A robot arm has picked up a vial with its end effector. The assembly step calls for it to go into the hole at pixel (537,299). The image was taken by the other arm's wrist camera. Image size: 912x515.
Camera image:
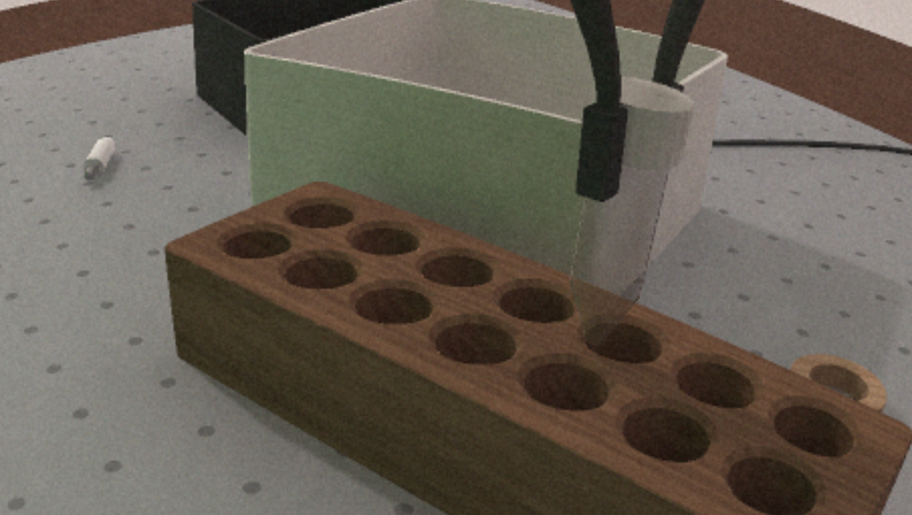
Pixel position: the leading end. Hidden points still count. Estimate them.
[593, 340]
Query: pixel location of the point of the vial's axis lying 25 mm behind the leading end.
[611, 258]
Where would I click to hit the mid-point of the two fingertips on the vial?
[627, 176]
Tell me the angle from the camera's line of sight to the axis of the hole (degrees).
61
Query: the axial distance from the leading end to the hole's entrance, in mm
3.1
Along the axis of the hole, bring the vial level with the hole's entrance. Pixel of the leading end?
[592, 350]
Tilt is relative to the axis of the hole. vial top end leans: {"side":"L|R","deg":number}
{"side":"R","deg":3}
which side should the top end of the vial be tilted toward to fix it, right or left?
left
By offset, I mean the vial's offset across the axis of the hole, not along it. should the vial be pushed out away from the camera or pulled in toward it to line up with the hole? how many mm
pushed out away from the camera, 23.2 mm
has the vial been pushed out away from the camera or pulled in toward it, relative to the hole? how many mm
pulled in toward the camera, 23.2 mm
